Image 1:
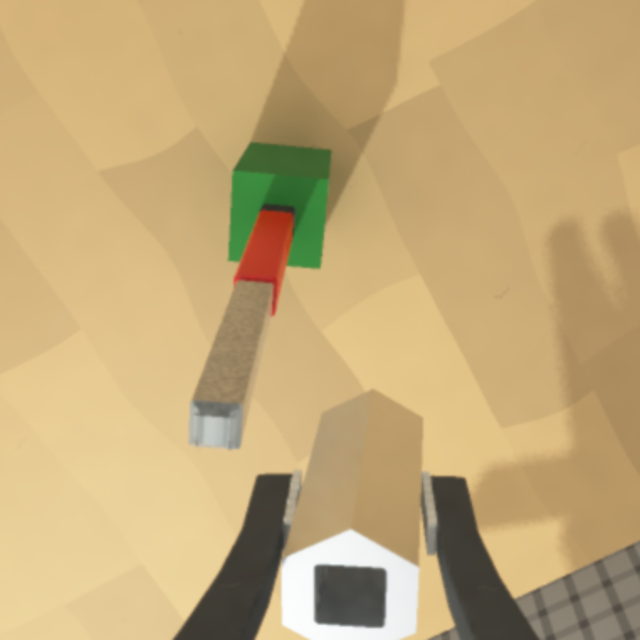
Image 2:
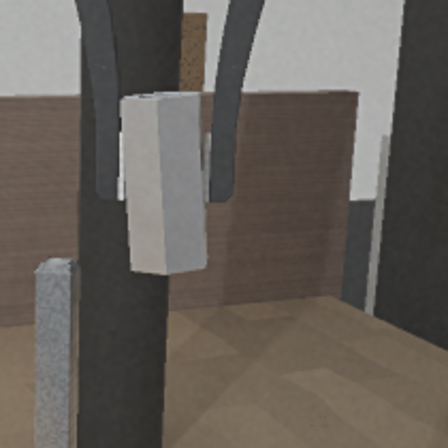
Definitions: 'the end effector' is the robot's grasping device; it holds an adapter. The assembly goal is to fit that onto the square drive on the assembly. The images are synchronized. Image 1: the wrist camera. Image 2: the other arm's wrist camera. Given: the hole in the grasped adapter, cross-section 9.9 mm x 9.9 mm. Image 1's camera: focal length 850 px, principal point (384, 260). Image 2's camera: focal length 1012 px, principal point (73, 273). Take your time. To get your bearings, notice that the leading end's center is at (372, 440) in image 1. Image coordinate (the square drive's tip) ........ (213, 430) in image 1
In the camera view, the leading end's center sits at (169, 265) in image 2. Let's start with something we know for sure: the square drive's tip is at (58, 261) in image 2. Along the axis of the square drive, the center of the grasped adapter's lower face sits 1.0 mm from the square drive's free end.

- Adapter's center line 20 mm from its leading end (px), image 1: (363, 503)
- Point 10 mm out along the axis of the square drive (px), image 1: (204, 460)
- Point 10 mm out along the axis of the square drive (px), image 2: (58, 222)
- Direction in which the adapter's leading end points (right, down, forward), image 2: [0.08, 0.97, 0.24]
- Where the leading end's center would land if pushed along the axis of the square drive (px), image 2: (169, 269)
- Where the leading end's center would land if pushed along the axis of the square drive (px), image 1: (372, 437)
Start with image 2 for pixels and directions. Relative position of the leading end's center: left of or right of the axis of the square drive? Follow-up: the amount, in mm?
28 mm right
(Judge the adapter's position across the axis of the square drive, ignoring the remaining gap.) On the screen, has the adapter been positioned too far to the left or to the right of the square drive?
It has been positioned too far to the right.
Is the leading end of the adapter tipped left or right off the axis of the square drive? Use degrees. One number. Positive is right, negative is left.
5
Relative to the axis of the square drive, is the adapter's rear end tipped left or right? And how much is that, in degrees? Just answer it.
5° left
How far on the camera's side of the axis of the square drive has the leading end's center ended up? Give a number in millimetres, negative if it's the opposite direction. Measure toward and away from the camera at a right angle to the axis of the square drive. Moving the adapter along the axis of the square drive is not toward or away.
5
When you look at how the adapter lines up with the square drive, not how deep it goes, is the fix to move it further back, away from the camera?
Yes
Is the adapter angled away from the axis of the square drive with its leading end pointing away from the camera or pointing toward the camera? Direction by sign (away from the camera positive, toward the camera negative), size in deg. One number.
-1
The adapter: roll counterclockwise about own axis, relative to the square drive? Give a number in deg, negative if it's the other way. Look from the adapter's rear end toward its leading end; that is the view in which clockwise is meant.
4
